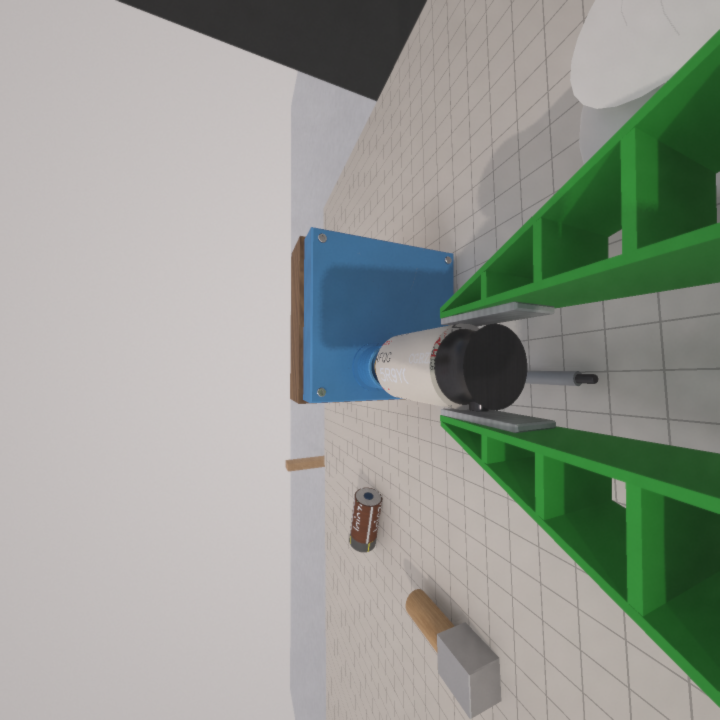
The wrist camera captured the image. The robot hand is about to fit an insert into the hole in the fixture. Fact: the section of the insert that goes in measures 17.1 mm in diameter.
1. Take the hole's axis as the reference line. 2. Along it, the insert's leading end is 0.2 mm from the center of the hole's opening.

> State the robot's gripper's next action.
It's lined up and straight, so slide it straight in.
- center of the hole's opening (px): [389, 366]
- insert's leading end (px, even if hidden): [389, 366]
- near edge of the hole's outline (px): [371, 367]
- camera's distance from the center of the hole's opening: 14.5 cm
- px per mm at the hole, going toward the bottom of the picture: 2.0
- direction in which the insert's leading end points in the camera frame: [-0.39, 0.02, 0.92]
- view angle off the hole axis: 28°
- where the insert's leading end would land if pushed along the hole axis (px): [389, 366]
